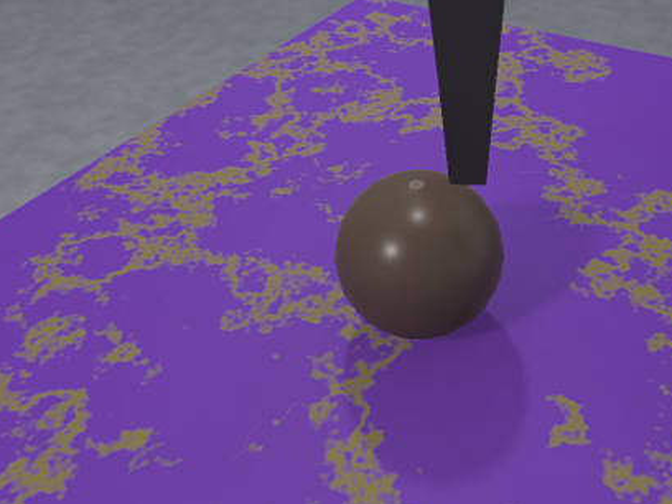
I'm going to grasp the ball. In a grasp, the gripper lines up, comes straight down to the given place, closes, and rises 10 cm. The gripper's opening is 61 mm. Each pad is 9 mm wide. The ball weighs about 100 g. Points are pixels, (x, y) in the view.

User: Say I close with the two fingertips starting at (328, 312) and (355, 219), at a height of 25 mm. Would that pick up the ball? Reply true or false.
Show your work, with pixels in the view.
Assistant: Way in: clear.
The fingers overlap it by 28 mm from their tips.
They only catch its edge, so the first finger pushes it aside.
Answer: false
